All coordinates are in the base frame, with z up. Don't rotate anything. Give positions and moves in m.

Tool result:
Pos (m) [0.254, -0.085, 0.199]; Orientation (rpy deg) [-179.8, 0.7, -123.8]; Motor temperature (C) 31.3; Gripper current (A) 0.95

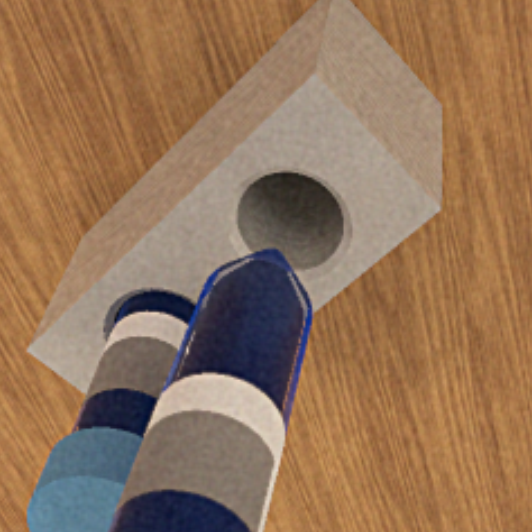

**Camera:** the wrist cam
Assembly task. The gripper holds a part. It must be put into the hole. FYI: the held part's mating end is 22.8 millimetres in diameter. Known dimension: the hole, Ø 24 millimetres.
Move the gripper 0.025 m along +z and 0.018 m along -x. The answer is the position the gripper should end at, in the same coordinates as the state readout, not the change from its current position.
[0.236, -0.085, 0.224]
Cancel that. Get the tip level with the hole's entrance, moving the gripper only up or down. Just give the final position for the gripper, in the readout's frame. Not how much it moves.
[0.254, -0.085, 0.188]
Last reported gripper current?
0.95 A
